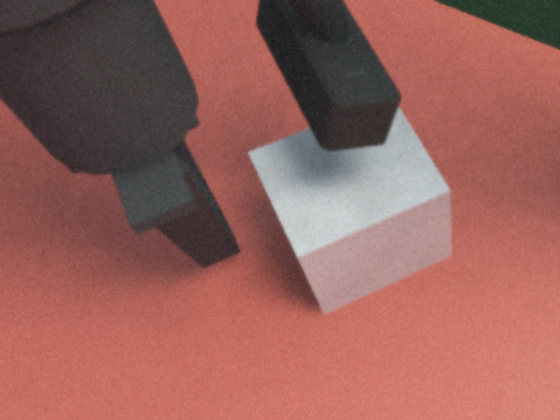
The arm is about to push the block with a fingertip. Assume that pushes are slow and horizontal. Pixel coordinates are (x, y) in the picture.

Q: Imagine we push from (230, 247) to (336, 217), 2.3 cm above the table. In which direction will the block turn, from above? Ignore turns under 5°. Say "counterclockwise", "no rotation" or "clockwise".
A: no rotation
